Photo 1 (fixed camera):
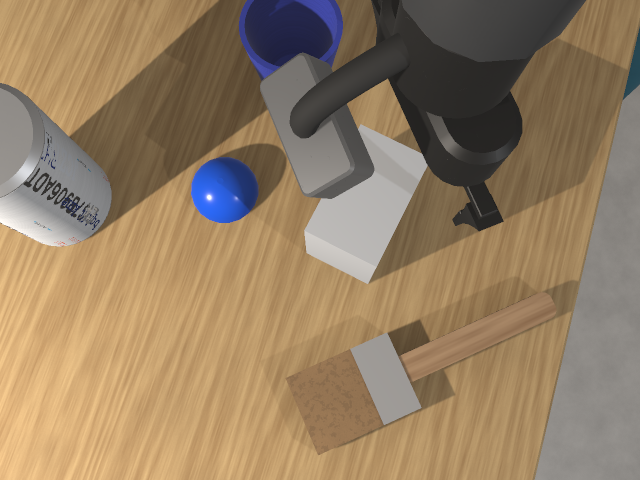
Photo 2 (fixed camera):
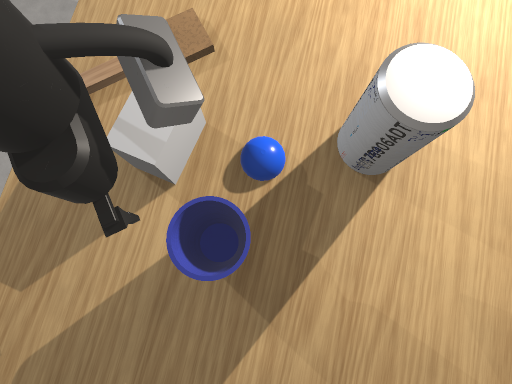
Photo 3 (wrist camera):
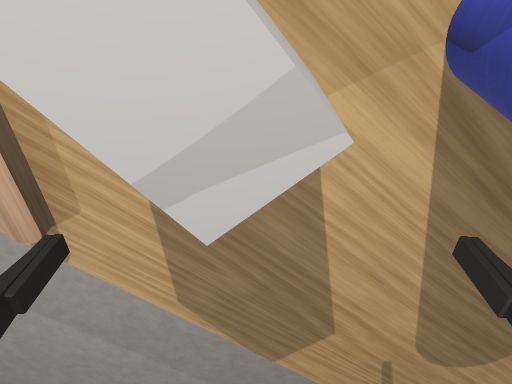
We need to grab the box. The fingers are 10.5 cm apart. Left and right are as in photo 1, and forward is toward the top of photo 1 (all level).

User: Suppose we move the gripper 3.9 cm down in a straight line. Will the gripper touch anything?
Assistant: No
